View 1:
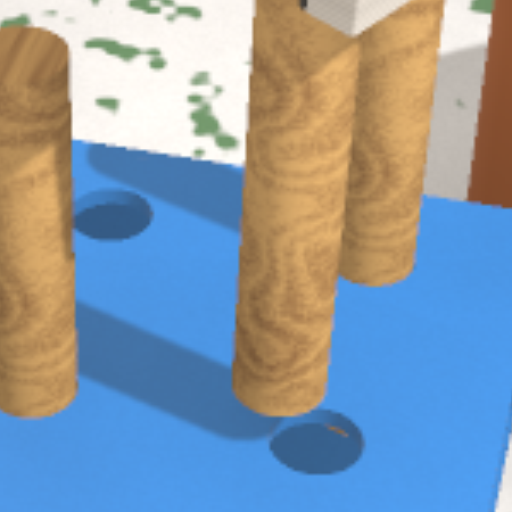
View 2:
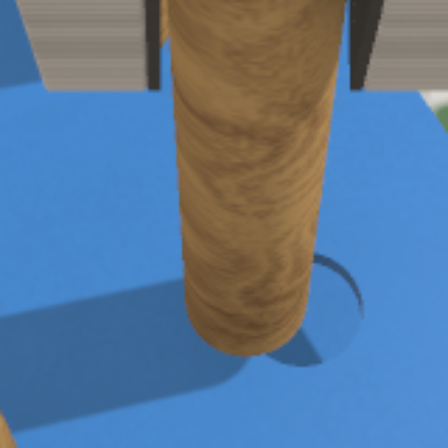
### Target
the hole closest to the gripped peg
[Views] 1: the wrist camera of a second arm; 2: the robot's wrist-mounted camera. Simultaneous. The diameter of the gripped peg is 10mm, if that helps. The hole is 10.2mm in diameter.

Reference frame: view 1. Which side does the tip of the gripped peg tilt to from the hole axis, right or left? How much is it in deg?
1 degree left
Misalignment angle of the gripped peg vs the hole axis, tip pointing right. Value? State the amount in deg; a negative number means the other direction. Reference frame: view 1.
-1
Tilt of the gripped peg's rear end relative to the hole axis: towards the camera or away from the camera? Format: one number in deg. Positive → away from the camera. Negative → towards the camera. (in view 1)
0
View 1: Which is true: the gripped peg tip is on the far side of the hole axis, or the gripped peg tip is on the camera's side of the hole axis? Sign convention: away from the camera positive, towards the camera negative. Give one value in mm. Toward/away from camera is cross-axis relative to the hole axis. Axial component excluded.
2
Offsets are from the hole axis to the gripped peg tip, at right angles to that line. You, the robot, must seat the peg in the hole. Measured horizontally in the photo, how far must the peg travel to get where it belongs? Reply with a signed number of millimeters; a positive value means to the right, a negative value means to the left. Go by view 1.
+4 mm
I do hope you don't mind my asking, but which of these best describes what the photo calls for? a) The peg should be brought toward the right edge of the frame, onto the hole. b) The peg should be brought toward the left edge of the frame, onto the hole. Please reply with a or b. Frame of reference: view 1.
a
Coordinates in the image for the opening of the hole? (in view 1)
[316, 440]
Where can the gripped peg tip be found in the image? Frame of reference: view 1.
[278, 384]
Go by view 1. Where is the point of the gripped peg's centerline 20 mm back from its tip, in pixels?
[290, 237]
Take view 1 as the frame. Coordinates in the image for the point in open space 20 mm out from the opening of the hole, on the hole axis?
[328, 298]
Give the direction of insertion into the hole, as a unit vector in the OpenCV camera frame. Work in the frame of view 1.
[0.04, 0.75, 0.66]
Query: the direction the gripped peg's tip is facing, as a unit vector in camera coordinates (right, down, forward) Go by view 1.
[0.03, 0.75, 0.67]
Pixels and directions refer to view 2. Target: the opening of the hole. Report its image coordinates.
[302, 308]
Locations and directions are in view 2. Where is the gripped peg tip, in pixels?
[246, 298]
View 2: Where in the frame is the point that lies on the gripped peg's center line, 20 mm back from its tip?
[249, 202]
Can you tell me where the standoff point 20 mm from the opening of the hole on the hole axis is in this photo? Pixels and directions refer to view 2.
[311, 220]
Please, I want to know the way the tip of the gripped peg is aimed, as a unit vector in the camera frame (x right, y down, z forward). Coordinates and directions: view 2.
[0.02, 0.25, 0.97]
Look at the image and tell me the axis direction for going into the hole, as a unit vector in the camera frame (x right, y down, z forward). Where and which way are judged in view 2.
[0.03, 0.24, 0.97]
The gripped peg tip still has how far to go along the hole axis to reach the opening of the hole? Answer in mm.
6 mm
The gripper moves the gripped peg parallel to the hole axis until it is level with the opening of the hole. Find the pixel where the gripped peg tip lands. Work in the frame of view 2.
[245, 321]
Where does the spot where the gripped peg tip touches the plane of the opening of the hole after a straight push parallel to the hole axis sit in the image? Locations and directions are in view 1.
[276, 423]
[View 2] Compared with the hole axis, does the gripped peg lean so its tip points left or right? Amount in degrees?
0 degrees
